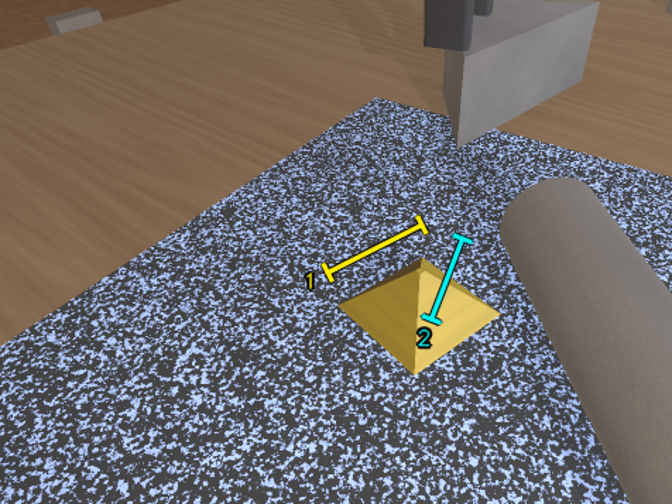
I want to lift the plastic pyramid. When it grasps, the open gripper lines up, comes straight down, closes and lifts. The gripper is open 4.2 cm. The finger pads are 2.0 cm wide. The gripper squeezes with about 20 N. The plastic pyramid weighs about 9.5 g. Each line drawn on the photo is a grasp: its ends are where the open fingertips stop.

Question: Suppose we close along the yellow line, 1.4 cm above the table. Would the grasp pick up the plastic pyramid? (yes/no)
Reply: no
